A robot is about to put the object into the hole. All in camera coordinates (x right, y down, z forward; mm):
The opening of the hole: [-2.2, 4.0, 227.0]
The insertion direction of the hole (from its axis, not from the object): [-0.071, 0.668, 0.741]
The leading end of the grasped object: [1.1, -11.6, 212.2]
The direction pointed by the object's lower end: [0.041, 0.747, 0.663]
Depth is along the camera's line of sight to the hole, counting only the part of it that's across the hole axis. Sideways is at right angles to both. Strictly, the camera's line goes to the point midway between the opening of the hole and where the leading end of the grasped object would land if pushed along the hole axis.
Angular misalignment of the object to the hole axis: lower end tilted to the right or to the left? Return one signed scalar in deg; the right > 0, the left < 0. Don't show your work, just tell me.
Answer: +7

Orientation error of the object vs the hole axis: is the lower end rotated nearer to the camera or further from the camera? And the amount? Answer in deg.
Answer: Nearer, 6 degrees

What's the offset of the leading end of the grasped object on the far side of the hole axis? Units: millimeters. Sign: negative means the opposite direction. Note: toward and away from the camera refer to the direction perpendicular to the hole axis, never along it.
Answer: +1.8

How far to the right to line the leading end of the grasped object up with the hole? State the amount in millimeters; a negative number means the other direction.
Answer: -1.7
